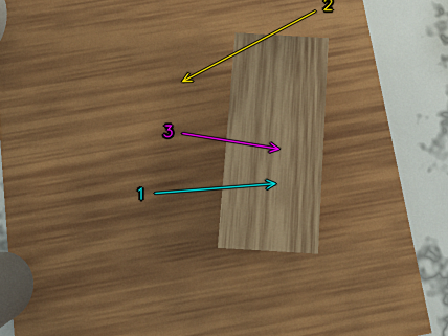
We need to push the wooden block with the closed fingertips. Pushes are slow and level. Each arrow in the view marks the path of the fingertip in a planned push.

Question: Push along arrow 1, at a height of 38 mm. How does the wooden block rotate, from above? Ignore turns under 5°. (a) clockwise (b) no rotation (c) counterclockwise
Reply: c
